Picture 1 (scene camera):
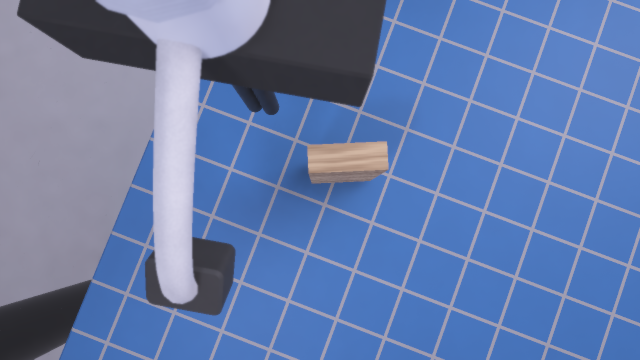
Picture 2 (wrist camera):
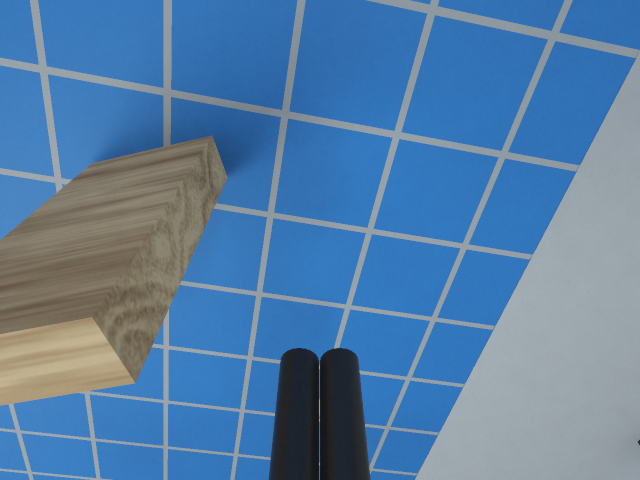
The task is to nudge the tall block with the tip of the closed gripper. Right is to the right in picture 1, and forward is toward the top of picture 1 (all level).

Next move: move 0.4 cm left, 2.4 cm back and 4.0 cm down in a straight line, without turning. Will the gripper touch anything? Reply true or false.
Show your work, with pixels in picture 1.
Path of the gripper's tip: (263, 106) to (264, 146)
Height above the table: 7.5 cm to 3.5 cm
Nothing is in the way.
Answer: false
